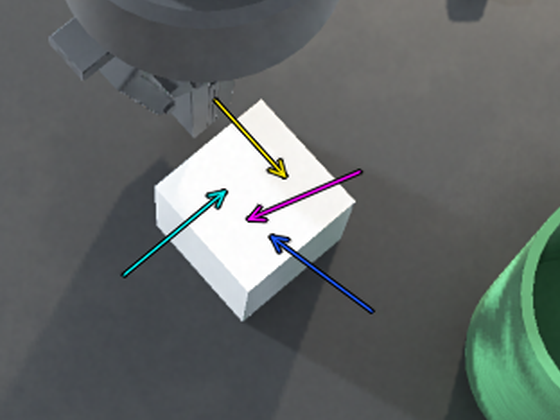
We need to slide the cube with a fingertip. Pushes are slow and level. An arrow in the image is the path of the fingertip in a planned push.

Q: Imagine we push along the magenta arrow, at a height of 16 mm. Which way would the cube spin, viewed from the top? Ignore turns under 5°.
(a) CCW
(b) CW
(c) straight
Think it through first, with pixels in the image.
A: The push goes from [359, 171] to [249, 219].
In the image, it goes mostly left.
The center of mass is at [251, 213]. Projected to the push's height, it's at [250, 220].
The push's line passes through the center of mass.
Pushing left, through the center of mass, slides it with almost no turn.
Answer: c
